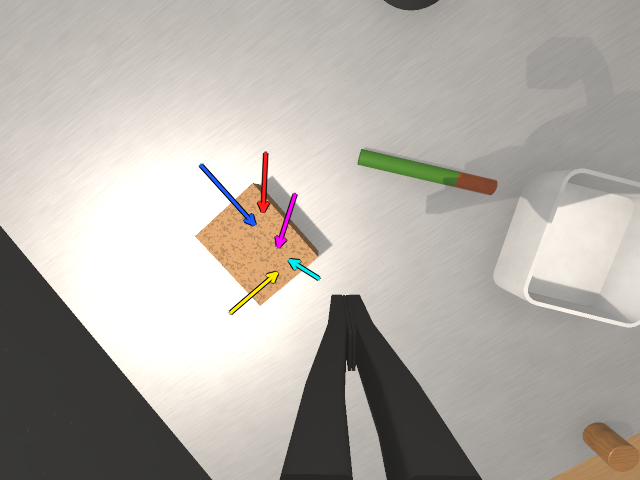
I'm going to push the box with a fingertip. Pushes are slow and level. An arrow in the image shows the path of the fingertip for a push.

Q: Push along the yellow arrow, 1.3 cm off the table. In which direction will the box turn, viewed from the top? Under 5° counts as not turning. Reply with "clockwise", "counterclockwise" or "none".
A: counterclockwise
